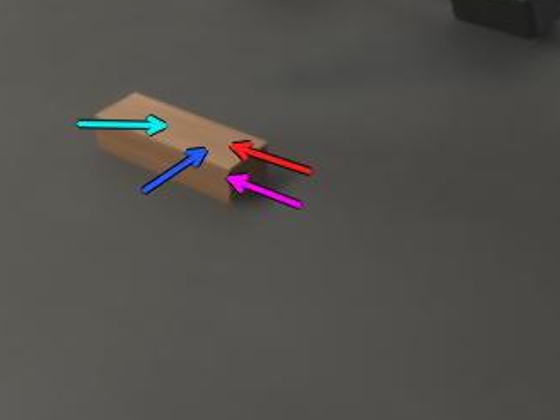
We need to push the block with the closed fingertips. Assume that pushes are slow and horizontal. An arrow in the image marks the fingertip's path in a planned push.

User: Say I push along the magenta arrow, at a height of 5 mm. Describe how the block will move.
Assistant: It slides along with almost no turn.
